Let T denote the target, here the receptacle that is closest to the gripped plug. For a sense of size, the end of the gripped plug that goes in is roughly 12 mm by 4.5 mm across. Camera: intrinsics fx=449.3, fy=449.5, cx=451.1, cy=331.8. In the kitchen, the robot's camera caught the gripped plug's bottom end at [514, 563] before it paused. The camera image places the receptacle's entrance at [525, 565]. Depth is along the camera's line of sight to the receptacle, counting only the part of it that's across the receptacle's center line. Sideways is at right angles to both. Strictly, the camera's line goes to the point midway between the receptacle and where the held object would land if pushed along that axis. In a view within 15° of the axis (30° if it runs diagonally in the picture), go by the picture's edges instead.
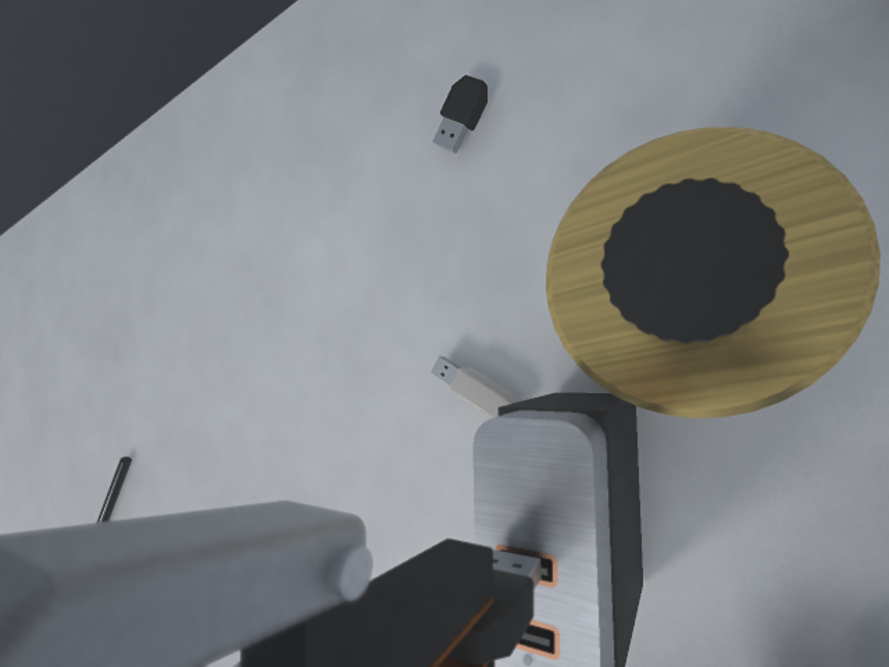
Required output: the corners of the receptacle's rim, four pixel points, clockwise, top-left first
[499, 548], [552, 559], [553, 582], [499, 571]

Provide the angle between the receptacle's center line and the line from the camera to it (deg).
30

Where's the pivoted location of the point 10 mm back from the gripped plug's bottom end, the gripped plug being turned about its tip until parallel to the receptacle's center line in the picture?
[496, 584]

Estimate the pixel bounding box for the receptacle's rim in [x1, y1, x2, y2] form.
[499, 548, 553, 582]

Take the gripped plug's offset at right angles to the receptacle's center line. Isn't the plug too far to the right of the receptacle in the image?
No

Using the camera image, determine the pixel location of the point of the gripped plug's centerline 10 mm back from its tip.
[497, 583]

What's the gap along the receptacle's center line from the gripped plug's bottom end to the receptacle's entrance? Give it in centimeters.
0.26 cm

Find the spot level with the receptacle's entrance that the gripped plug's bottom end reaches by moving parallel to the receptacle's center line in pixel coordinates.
[518, 559]

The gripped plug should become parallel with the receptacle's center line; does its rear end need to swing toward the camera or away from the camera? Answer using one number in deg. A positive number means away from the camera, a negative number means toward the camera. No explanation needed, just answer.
2
